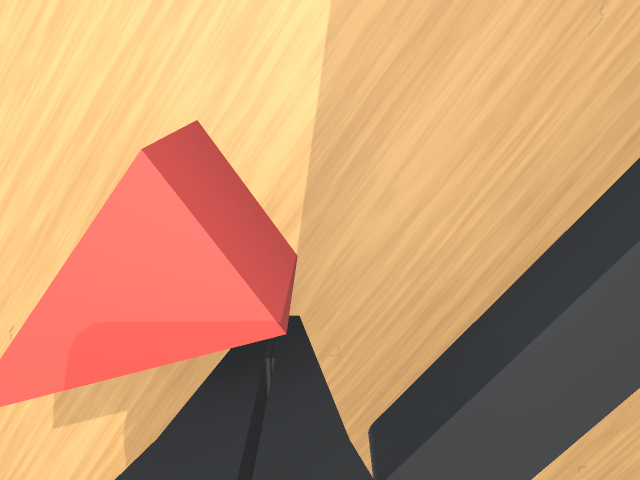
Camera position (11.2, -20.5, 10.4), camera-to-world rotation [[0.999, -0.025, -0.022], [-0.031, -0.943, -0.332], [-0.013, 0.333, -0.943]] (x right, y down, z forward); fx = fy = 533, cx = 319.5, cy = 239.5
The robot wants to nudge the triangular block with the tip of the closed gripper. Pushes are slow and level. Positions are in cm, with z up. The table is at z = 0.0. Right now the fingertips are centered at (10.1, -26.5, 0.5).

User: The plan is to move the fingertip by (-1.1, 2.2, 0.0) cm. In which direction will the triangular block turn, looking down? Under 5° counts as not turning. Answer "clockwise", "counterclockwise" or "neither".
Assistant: counterclockwise
